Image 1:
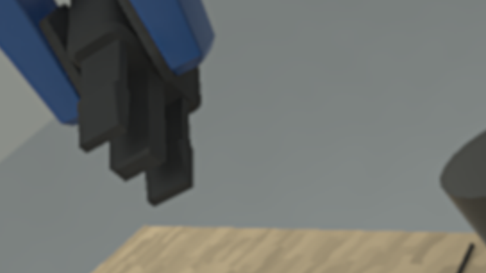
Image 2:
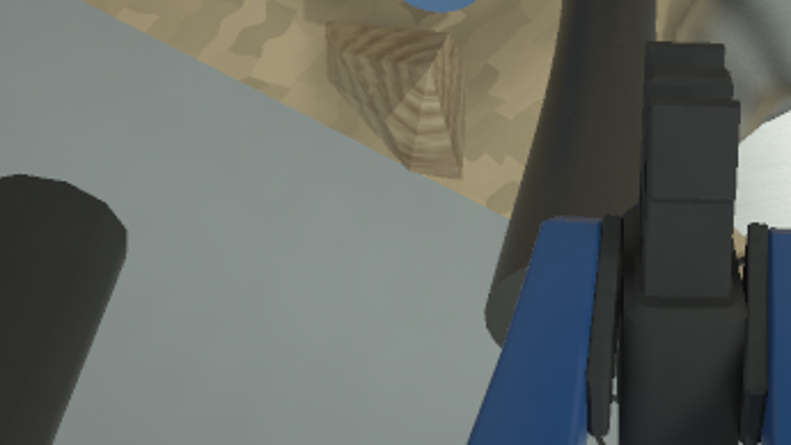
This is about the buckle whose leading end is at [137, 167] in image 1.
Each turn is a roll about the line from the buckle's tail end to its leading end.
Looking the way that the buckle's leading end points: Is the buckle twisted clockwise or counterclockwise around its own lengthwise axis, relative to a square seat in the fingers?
Clockwise
